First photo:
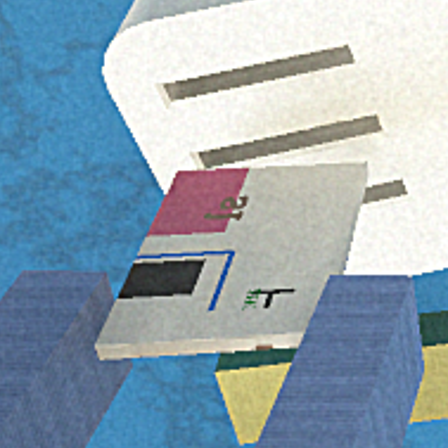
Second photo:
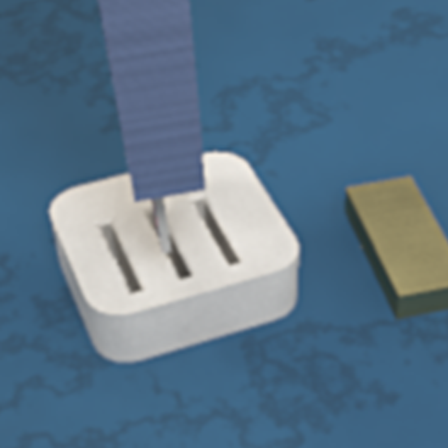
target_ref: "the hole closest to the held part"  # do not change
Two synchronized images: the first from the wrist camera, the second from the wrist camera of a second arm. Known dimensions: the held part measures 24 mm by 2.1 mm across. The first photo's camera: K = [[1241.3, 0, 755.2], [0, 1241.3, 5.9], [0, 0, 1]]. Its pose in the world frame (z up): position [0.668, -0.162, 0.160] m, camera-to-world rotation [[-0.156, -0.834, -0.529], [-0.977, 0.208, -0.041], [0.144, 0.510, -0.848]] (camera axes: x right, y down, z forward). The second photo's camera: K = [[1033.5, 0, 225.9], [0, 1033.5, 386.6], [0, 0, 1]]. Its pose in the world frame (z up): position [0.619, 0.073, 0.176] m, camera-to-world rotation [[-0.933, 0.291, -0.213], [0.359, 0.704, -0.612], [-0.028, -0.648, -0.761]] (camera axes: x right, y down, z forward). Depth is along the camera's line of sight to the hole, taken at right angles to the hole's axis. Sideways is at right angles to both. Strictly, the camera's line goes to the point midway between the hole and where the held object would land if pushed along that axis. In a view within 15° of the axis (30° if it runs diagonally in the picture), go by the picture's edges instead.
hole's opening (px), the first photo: [290, 144]
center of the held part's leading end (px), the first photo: [274, 171]
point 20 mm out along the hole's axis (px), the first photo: [262, 242]
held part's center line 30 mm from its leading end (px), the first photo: [216, 333]
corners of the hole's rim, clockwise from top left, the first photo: [196, 155], [375, 117], [382, 133], [204, 172]
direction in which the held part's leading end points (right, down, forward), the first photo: [-0.12, -0.48, 0.87]
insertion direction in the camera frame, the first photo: [-0.14, -0.51, 0.85]
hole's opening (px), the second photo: [168, 241]
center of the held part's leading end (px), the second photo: [159, 217]
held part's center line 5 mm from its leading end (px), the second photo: [156, 200]
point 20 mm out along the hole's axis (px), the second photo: [161, 172]
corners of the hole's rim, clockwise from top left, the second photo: [145, 211], [157, 208], [192, 274], [180, 277]
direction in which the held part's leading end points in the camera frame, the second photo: [0.06, 0.62, 0.78]
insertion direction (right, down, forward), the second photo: [0.03, 0.65, 0.76]
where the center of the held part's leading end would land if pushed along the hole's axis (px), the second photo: [161, 243]
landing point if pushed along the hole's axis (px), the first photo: [285, 135]

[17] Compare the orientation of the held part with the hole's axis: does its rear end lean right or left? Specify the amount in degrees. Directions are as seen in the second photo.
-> left, 2 degrees

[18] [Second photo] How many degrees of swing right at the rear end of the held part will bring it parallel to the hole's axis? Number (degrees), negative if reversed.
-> 2

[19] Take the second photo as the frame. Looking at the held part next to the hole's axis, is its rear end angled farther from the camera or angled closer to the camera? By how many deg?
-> closer, 2 degrees

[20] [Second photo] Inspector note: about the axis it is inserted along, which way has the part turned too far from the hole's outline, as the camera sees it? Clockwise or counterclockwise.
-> clockwise

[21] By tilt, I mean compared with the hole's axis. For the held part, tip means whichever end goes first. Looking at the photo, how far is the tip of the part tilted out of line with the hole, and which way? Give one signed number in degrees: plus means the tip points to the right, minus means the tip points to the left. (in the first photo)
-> 2°

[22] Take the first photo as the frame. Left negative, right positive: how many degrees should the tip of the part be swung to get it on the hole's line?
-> -2°
